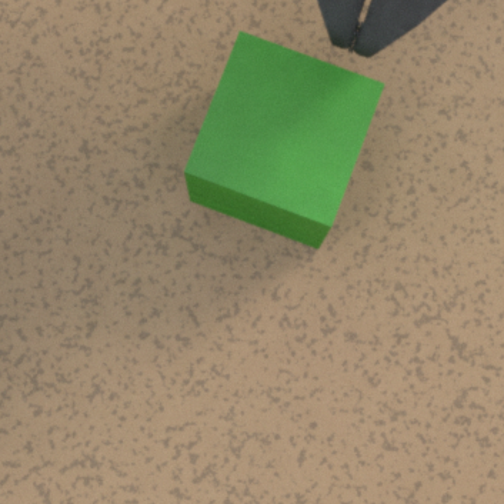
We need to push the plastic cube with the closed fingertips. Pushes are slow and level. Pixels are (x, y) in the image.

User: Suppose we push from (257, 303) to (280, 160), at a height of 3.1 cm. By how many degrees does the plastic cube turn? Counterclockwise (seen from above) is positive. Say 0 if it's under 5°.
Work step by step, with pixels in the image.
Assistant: In the image, it goes mostly up.
The center of mass is at (281, 146).
The push's line passes through the center of mass.
Pushing up, through the center of mass, slides it with almost no turn.
Answer: 0
